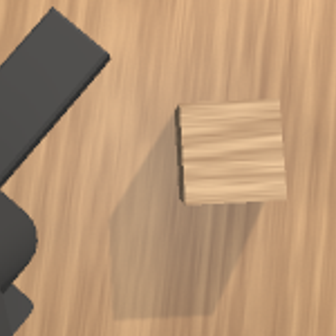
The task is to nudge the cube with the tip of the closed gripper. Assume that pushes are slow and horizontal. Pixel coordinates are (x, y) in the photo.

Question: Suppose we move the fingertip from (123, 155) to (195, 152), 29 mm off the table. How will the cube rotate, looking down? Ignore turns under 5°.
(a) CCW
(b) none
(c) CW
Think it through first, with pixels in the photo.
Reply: In the photo, it goes mostly right.
The center of mass is at (226, 151). Projected to the push's height, it's at (231, 151).
The push's line passes through the center of mass.
Pushing right, through the center of mass, slides it with almost no turn.
Answer: b
